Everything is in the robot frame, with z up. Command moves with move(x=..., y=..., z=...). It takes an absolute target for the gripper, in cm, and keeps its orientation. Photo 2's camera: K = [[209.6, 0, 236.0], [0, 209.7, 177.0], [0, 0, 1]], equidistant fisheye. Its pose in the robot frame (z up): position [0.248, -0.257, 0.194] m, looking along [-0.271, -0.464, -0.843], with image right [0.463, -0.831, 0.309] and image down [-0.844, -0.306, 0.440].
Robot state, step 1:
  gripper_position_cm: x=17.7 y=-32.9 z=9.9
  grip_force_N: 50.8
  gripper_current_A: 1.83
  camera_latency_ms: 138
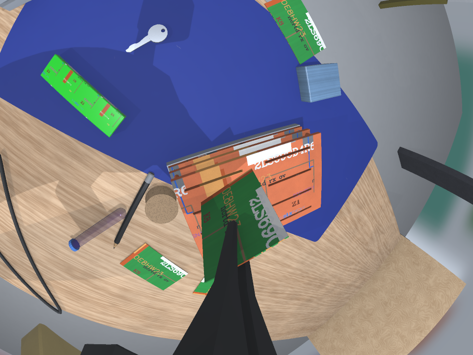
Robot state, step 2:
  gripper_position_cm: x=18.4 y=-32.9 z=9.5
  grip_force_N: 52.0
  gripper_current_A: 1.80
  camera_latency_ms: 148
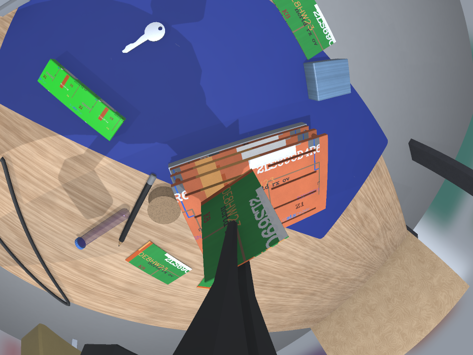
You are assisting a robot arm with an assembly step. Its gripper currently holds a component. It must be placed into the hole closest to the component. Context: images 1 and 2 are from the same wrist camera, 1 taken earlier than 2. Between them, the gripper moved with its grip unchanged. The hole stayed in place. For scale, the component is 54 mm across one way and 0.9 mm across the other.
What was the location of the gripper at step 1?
x=17.7 y=-32.9 z=9.9
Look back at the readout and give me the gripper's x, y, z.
x=18.4 y=-32.9 z=9.5
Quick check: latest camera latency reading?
148 ms
